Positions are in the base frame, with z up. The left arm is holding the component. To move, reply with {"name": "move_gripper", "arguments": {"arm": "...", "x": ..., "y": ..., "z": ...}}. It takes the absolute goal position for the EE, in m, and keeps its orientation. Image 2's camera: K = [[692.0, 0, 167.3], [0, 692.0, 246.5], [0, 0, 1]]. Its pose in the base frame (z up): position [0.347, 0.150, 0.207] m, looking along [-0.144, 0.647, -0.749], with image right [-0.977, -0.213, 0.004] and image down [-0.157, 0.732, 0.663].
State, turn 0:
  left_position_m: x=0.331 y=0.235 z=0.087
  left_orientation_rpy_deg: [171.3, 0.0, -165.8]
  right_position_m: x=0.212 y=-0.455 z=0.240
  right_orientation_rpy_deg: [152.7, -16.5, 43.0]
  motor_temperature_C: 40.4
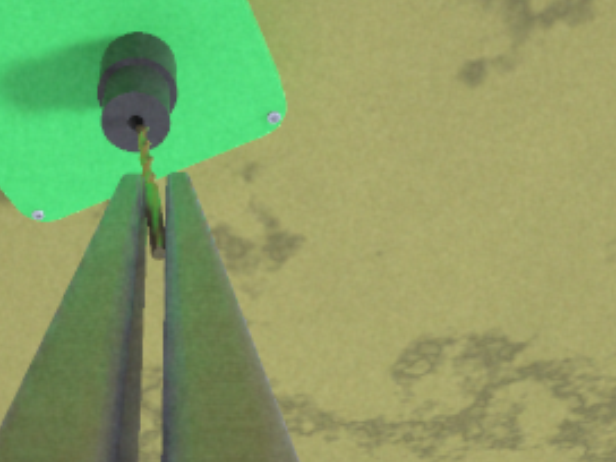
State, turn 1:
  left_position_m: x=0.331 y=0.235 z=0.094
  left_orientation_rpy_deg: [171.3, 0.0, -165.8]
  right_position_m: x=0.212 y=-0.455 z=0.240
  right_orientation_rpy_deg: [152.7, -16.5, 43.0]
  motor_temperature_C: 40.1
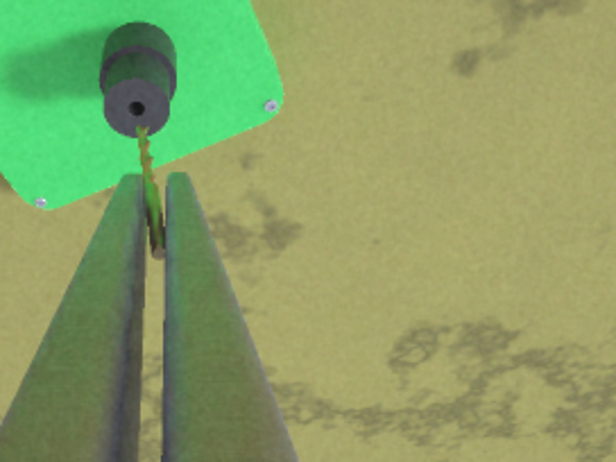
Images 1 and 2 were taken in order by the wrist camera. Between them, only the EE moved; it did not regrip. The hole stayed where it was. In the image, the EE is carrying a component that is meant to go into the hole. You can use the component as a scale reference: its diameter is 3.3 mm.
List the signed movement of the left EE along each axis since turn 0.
x=0.000 y=0.000 z=0.007
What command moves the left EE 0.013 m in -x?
{"name": "move_gripper", "arguments": {"arm": "left", "x": 0.318, "y": 0.235, "z": 0.094}}
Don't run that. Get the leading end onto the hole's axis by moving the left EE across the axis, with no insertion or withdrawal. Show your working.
Now at x=0.331 y=0.235 z=0.094
Move by x=0.002 y=0.002 z=0.000
x: 0.331 + 0.002 = 0.333
y: 0.235 + 0.002 = 0.237
z: 0.094 + 0.000 = 0.094
Final answer: {"name": "move_gripper", "arguments": {"arm": "left", "x": 0.333, "y": 0.237, "z": 0.094}}
